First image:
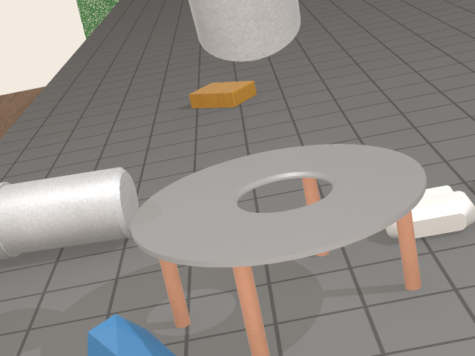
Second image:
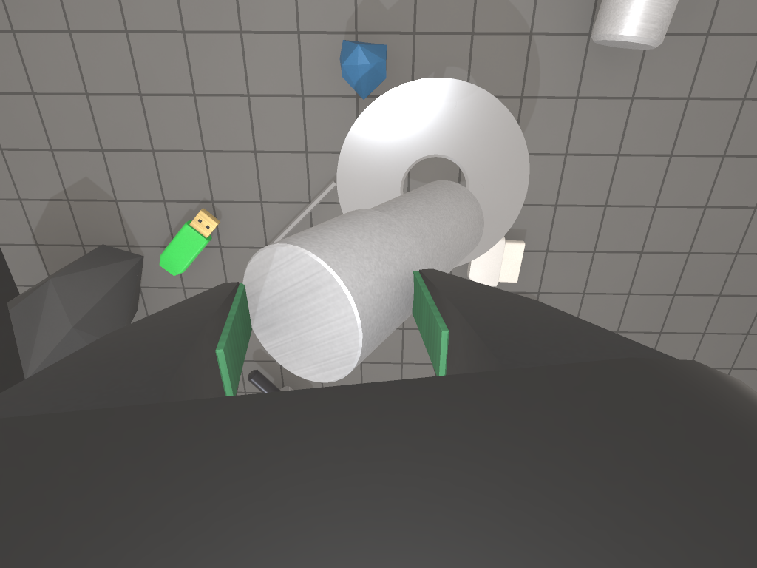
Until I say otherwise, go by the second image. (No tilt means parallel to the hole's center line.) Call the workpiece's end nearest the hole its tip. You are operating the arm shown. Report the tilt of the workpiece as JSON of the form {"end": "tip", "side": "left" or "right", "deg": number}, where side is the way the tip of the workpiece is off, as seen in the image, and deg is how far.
{"end": "tip", "side": "right", "deg": 29}
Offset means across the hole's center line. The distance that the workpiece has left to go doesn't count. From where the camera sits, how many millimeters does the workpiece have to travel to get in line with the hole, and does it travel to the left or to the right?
0.8 mm, to the right
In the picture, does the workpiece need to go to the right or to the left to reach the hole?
It needs to go to the right.
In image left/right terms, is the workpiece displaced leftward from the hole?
Yes
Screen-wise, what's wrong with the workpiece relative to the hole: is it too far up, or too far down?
It's too far up on the screen.
